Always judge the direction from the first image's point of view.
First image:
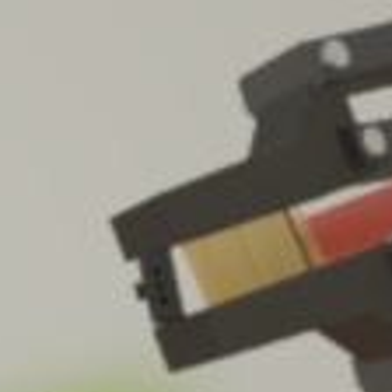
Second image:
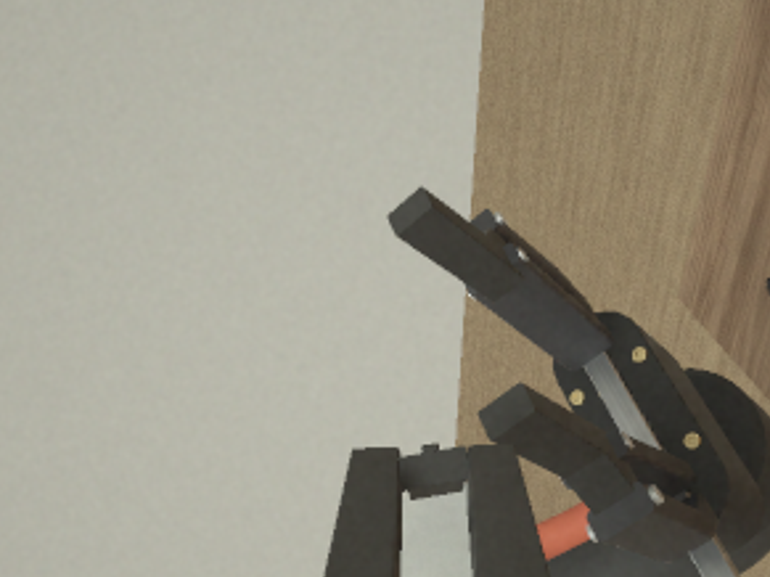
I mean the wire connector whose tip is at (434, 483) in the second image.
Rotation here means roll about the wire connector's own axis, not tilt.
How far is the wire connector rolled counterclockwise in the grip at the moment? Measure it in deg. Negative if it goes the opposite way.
-8.8
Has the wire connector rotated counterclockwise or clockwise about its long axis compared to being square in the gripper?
clockwise
